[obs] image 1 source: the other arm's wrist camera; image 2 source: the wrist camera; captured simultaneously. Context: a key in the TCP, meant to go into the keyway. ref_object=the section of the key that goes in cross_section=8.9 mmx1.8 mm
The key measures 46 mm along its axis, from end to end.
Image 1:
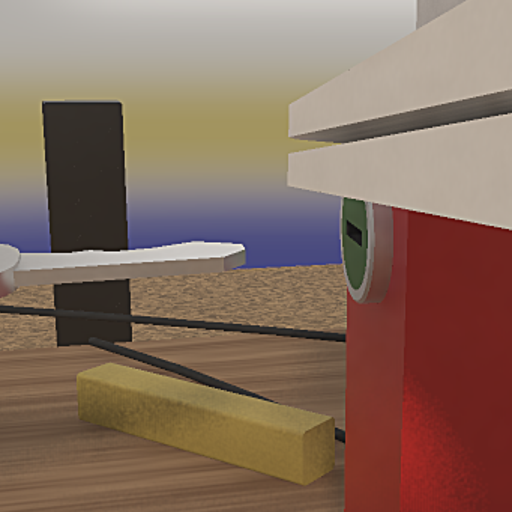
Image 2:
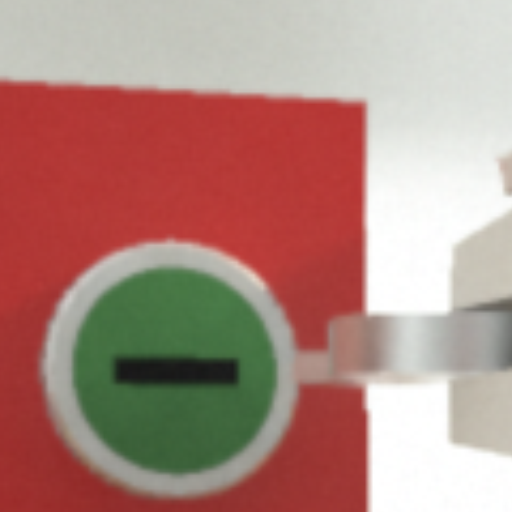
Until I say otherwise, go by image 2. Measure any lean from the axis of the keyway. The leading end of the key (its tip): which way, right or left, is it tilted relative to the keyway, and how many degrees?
Left, 2°
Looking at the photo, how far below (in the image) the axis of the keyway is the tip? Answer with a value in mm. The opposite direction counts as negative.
+0.7
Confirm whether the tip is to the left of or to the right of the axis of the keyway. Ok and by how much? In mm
right, 7.7 mm
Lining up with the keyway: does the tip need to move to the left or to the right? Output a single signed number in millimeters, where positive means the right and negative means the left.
-7.7
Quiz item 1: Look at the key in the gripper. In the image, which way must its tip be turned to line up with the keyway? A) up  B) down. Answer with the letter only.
B
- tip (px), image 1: (243, 253)
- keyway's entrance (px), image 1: (354, 232)
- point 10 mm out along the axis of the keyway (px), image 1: (278, 235)
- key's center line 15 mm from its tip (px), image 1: (117, 262)
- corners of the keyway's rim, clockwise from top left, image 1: (346, 219), (362, 231), (362, 247), (346, 234)
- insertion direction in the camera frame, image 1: [0.98, -0.04, 0.19]
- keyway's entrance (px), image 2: (176, 371)
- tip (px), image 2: (334, 372)
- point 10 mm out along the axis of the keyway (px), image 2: (203, 363)
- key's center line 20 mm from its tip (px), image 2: (433, 364)
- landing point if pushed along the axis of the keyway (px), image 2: (280, 382)
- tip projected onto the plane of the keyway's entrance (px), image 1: (368, 249)
